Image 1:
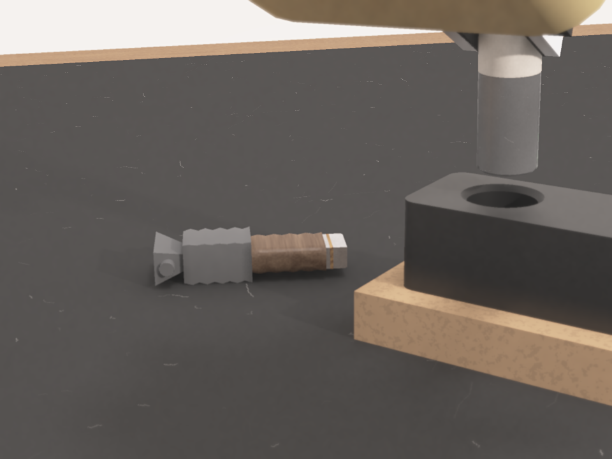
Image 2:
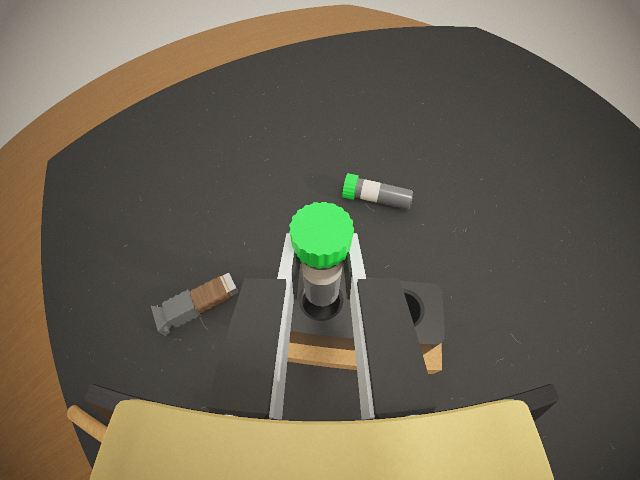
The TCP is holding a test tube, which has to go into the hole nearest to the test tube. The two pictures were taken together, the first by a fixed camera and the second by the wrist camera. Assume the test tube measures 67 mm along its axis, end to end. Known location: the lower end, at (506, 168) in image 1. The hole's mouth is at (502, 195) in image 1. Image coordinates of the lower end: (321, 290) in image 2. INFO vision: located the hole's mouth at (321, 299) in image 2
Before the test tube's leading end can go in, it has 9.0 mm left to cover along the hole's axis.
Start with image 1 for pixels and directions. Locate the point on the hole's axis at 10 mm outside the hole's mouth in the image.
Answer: (503, 166)

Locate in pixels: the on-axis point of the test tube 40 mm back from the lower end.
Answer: (510, 47)

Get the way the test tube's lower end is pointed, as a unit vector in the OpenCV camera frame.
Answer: [0.04, 0.93, 0.37]

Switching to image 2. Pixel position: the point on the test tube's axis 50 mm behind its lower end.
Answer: (321, 248)

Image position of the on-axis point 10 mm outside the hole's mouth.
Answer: (321, 293)

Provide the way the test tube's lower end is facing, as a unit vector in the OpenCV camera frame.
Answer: [0.00, 0.51, 0.86]

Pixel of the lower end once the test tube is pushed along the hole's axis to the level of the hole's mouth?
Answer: (321, 296)

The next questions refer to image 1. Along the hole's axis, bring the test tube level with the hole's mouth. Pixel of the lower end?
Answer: (505, 194)

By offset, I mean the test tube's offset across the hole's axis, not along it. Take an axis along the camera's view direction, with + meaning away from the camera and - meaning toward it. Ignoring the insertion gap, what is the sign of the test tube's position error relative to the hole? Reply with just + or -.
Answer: +

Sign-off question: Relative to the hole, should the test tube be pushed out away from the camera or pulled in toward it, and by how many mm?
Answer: In toward the camera, 1.8 mm

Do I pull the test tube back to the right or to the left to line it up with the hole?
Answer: left

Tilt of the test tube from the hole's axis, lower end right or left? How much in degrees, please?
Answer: Right, 1°

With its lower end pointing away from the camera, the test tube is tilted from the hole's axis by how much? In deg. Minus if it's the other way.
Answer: 3

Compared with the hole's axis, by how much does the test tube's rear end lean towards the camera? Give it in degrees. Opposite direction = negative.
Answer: 3

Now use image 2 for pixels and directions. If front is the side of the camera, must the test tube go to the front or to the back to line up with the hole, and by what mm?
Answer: To the front, 2.0 mm.

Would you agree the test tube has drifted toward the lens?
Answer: No
